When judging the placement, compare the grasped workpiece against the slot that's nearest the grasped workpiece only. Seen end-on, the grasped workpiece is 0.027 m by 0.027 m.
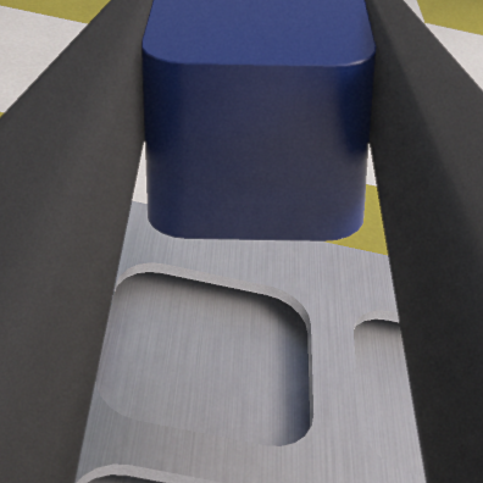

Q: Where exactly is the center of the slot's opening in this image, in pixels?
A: x=210, y=346

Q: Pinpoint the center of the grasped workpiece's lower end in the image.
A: x=256, y=179

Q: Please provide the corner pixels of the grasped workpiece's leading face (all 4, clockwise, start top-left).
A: x=164, y=126, x=350, y=129, x=367, y=242, x=142, y=239

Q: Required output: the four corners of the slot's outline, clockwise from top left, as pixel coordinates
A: x=122, y=255, x=310, y=294, x=315, y=455, x=86, y=410

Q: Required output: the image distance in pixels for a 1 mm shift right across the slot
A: 7.2

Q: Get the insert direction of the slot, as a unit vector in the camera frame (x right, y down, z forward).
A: [-0.24, 0.87, 0.44]

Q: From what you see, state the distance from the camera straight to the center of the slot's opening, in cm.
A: 14.2 cm

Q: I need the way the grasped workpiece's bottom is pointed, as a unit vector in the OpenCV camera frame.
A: [-0.02, 0.92, 0.40]

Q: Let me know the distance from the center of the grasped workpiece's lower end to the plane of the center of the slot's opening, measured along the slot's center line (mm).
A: 25.4

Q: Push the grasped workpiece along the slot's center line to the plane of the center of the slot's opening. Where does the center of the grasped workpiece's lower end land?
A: x=214, y=319

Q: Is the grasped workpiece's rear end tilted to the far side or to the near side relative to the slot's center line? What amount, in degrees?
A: 0.9° to the far side

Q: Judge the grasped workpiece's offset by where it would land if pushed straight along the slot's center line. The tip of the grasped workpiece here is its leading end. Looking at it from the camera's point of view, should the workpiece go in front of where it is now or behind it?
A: front

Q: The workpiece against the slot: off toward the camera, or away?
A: away

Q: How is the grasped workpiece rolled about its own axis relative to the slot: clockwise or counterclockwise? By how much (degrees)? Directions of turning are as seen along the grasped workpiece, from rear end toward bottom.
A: 0.7° counterclockwise

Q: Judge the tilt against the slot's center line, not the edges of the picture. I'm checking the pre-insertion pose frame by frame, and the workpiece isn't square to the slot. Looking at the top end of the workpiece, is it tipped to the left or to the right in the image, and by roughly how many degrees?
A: To the left, about 13.3°

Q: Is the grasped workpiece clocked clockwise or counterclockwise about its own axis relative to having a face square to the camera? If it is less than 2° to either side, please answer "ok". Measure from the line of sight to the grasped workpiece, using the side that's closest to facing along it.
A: ok
